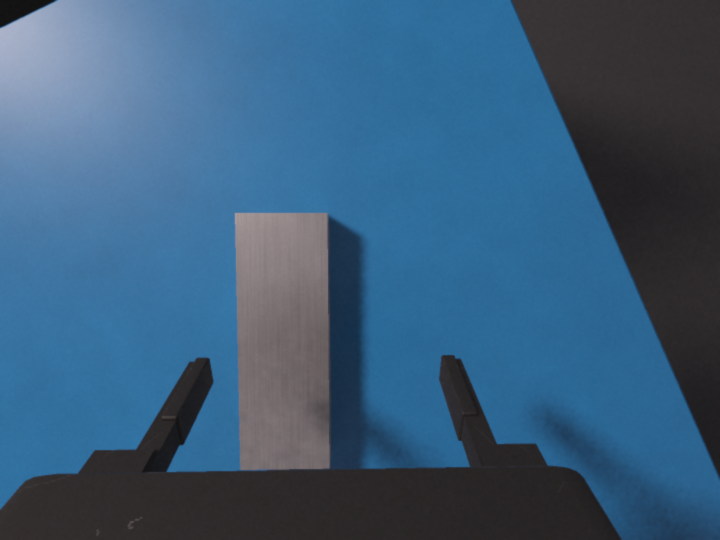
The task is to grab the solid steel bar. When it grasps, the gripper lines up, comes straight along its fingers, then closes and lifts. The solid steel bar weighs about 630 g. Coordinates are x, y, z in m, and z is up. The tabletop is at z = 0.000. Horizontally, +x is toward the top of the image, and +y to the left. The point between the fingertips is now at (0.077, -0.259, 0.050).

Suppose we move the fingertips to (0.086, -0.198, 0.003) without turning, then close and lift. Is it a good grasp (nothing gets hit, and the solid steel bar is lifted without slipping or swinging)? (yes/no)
no

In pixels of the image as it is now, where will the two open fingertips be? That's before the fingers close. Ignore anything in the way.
(122, 325) and (301, 323)
